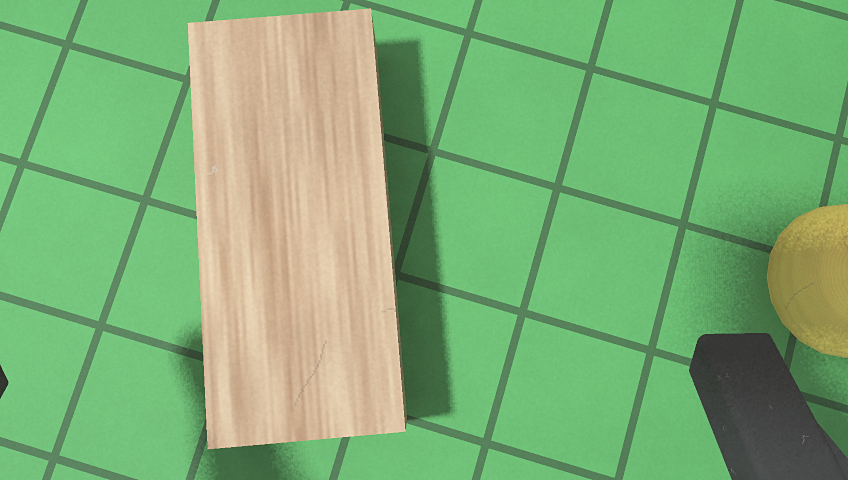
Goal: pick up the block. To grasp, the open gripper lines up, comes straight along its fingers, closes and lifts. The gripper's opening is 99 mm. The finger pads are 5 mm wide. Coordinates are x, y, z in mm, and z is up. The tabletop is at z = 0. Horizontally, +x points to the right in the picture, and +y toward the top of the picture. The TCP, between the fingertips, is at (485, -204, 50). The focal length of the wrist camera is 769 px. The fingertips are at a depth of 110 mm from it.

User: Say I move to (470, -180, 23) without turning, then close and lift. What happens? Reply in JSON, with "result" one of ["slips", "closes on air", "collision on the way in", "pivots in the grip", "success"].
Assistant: {"result": "slips"}

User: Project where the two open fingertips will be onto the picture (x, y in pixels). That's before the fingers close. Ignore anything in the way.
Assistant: (5, 226) and (549, 218)

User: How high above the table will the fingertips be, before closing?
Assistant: 23 mm
